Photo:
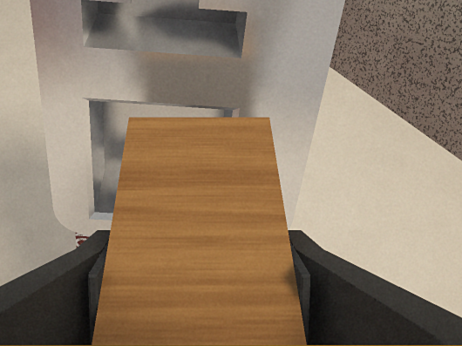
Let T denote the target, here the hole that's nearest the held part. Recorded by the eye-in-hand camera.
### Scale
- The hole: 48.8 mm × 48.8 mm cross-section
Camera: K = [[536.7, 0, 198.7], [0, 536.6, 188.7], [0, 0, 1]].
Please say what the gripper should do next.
Swing the held part's rear end 6 deg toward the viewer, pivoting on its leading end. Roll it 4 deg clockwise, as seen from its rear end. Move the held part 13.8 mm to the left and 13.9 mm away from the viewer. Then slide it straight in.
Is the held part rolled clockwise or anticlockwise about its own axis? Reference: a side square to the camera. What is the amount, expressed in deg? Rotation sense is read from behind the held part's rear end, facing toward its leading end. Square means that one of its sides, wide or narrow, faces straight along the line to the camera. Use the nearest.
0 deg
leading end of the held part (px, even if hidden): (199, 168)
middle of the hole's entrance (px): (158, 167)
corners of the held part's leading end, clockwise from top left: (132, 117), (266, 117), (256, 211), (141, 211)
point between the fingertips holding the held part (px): (199, 268)
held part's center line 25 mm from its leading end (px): (199, 225)
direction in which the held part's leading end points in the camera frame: [0.00, -0.68, 0.73]
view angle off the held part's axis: 41 deg
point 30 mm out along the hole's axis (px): (153, 221)
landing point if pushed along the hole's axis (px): (199, 137)
